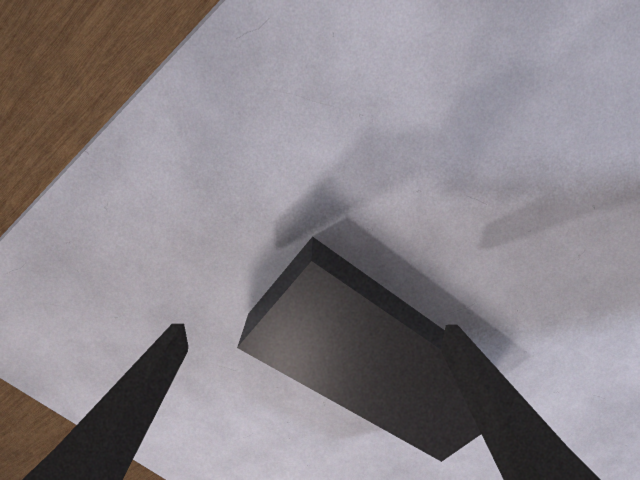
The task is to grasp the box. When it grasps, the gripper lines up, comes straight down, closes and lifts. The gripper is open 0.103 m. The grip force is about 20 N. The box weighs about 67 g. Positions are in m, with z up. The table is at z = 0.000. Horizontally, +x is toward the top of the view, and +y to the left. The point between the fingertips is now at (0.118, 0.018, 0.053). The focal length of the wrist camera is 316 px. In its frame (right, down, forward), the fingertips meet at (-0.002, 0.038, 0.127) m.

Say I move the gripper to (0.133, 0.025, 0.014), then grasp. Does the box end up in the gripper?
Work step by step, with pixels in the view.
Open fingertips: (199, 258) and (405, 259)
Their height above the table: 0.014 m
Way in: clear.
The fingers overlap it by 0.015 m from their tips.
They meet a corner or a slope.
That's too steep for friction to hold.
Answer: No

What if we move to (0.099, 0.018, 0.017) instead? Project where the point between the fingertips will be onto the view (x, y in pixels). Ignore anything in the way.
(316, 317)

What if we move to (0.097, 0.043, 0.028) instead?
(267, 336)
